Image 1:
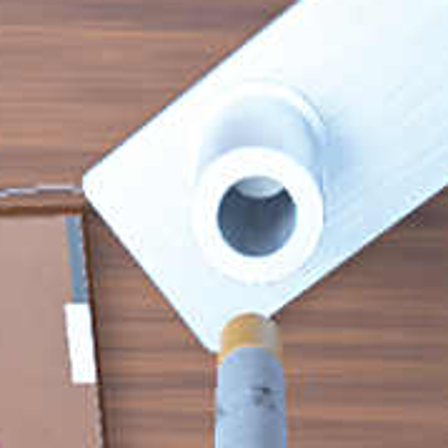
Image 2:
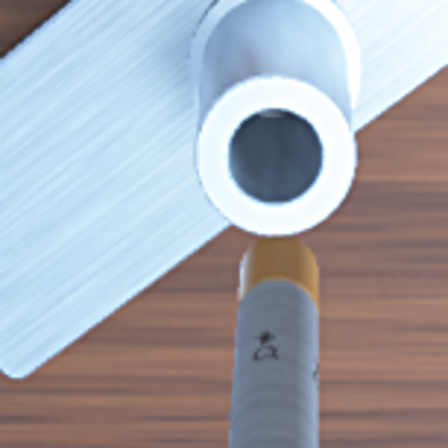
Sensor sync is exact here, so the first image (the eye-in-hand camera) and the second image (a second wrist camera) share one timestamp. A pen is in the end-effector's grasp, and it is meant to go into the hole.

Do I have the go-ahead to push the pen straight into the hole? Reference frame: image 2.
Not yet. Shift the pen 3.8 mm away from the camera. Then guide it straight in.
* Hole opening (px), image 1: [256, 218]
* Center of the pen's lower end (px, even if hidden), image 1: [250, 341]
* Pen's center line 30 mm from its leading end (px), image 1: [251, 424]
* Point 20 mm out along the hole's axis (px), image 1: [255, 255]
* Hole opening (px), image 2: [275, 158]
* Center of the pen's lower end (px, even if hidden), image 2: [279, 268]
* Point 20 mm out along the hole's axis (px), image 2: [275, 212]
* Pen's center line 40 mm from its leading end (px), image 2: [273, 422]
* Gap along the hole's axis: 47.3 mm
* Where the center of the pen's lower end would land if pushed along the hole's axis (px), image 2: [277, 130]
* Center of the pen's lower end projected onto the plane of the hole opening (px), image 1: [254, 241]

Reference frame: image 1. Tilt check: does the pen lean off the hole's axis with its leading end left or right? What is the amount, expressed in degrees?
Left, 1°

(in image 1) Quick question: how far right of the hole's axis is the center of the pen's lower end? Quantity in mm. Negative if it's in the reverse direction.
-0.2
